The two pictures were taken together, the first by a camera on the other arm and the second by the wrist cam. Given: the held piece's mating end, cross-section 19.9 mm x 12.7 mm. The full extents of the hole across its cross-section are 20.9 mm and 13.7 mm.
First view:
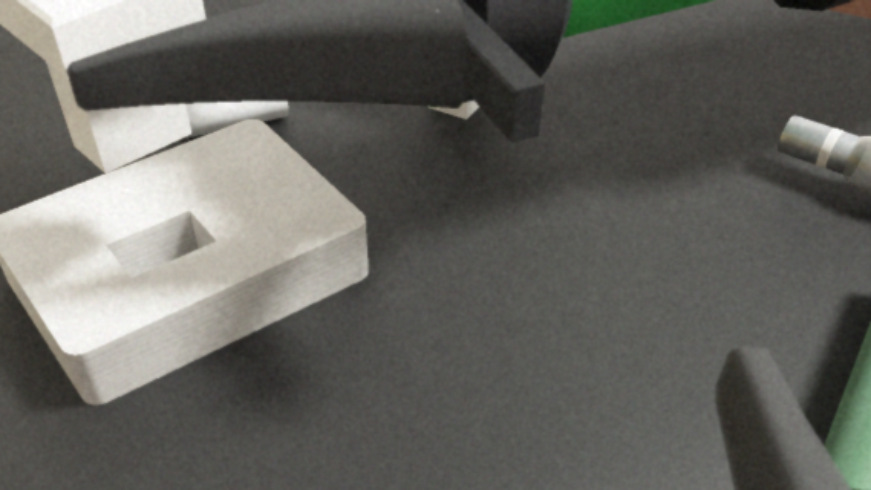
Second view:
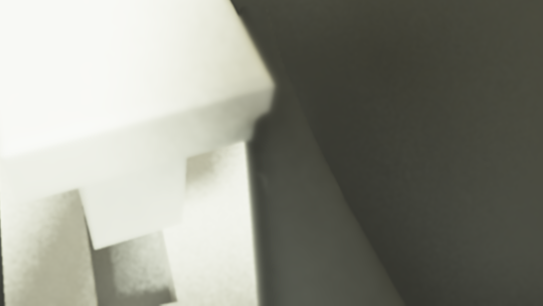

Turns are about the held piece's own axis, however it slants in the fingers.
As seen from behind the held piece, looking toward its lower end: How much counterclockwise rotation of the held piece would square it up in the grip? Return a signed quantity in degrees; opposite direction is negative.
-17.7

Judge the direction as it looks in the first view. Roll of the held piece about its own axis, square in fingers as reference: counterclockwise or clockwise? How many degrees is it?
Counterclockwise, 17.7°
